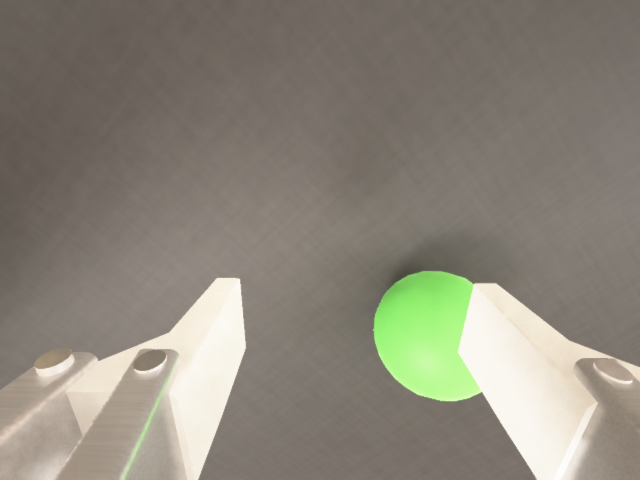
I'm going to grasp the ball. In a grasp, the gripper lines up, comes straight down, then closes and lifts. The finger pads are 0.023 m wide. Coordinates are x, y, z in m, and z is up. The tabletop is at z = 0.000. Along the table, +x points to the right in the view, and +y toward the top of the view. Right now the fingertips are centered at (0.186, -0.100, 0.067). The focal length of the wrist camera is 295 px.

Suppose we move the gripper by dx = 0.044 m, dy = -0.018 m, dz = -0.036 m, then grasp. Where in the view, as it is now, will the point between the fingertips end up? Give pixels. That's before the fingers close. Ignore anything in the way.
(449, 302)

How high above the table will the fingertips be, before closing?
0.031 m

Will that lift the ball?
Yes
